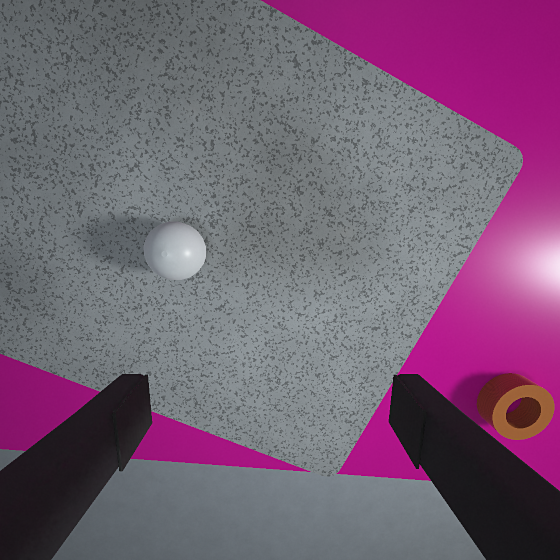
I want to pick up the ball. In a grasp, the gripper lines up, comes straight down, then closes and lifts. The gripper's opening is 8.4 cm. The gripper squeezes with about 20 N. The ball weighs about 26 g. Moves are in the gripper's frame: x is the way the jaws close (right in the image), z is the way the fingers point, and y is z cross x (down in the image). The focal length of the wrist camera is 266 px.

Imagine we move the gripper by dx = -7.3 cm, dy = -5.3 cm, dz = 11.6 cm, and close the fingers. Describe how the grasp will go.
It's held firmly, and lifts cleanly.

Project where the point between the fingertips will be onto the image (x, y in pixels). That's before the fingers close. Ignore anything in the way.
(174, 234)

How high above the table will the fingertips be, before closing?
2.6 cm
